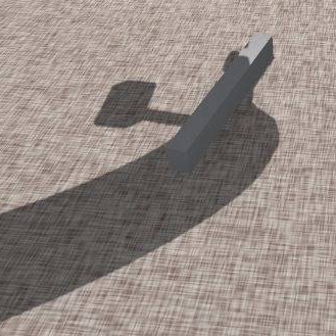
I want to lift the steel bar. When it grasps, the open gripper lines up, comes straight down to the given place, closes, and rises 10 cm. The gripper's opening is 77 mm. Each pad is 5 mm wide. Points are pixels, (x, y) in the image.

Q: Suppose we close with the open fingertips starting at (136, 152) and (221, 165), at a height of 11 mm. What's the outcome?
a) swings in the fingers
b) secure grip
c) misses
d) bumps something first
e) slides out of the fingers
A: a
